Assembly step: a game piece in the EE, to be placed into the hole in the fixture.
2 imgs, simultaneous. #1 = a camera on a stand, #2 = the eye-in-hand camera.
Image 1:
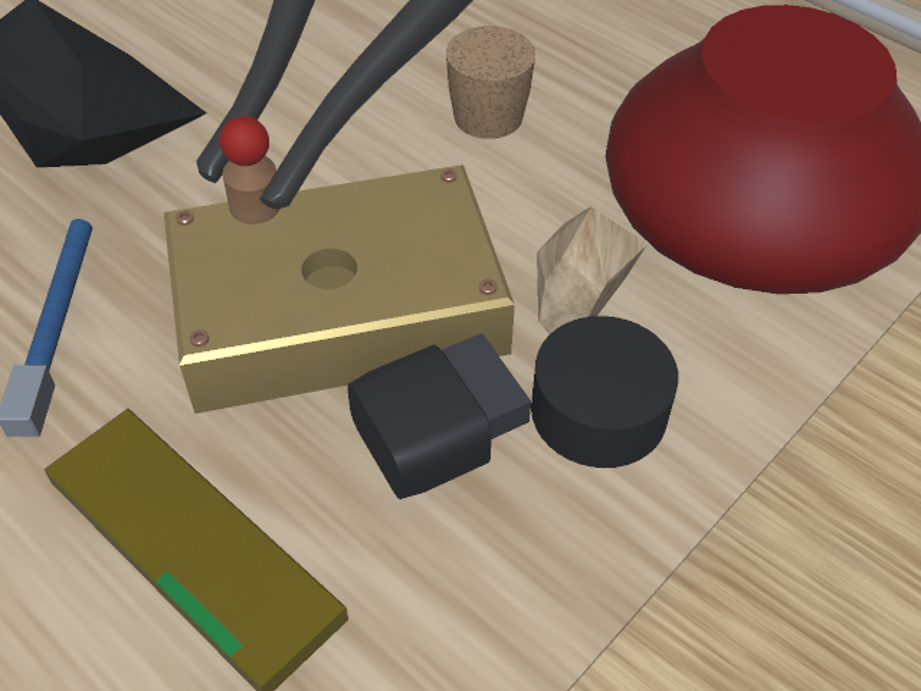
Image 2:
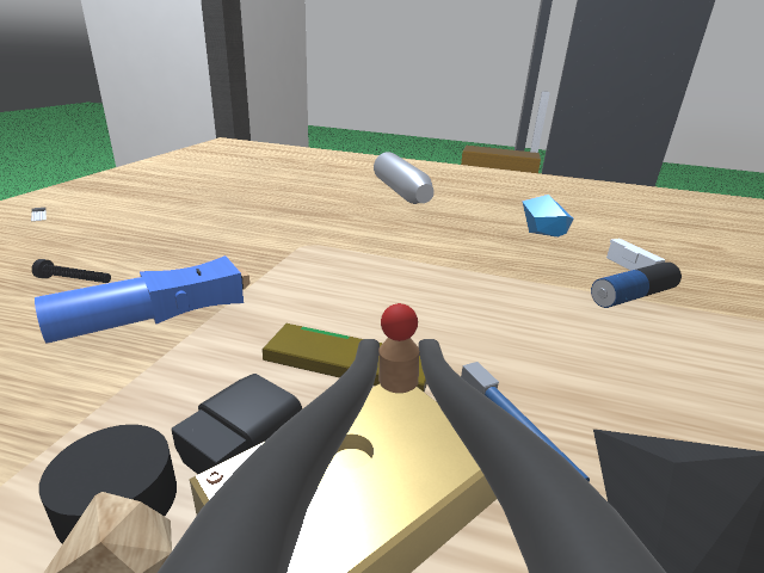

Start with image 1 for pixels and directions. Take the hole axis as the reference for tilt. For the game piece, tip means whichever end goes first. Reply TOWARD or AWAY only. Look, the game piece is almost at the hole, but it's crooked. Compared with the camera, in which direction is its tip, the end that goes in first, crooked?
AWAY
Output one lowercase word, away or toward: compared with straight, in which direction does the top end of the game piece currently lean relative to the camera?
toward
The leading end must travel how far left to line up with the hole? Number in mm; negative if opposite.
-15.3
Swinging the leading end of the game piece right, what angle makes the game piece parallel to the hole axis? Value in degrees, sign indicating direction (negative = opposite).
1
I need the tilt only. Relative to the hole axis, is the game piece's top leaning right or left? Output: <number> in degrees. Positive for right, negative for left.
1
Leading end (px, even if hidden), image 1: [255, 206]
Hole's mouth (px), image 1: [329, 268]
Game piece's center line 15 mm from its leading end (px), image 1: [247, 160]
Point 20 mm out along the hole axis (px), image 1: [322, 210]
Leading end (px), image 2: [398, 382]
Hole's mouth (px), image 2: [351, 450]
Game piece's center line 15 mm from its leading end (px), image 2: [399, 340]
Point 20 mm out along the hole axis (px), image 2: [352, 401]
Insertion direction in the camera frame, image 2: [-0.06, 0.88, 0.46]
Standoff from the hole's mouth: 21.9 mm
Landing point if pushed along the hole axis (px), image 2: [394, 434]
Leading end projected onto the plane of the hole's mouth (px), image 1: [267, 269]
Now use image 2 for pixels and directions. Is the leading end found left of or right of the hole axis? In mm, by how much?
13.5 mm right
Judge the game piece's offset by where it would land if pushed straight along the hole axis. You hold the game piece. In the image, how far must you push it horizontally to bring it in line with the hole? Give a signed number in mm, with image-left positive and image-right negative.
+13.5 mm
